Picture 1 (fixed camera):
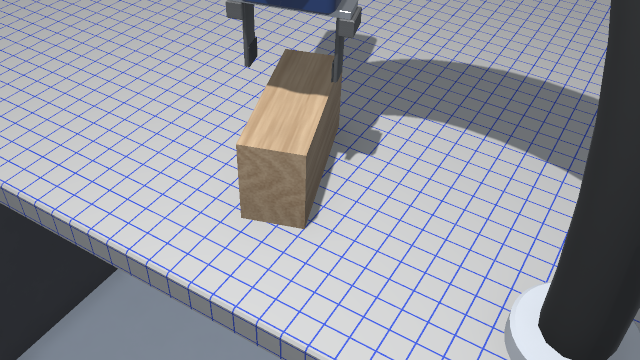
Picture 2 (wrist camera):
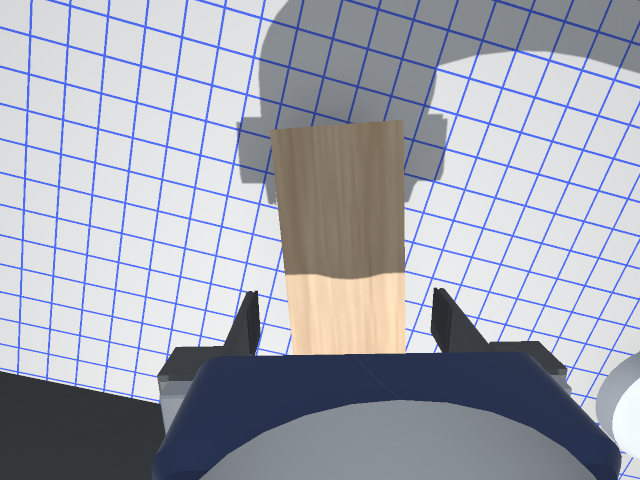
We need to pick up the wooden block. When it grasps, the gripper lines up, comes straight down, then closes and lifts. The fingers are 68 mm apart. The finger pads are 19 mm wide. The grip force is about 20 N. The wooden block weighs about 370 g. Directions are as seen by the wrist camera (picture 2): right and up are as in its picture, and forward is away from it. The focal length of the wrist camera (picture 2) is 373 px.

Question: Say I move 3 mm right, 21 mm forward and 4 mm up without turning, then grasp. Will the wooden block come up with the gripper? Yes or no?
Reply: No

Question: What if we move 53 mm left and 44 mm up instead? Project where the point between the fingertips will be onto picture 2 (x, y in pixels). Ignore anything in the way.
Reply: (211, 199)

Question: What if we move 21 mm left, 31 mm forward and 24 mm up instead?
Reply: (297, 247)

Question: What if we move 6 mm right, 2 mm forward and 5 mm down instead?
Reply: (359, 323)

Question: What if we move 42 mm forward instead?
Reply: (339, 294)
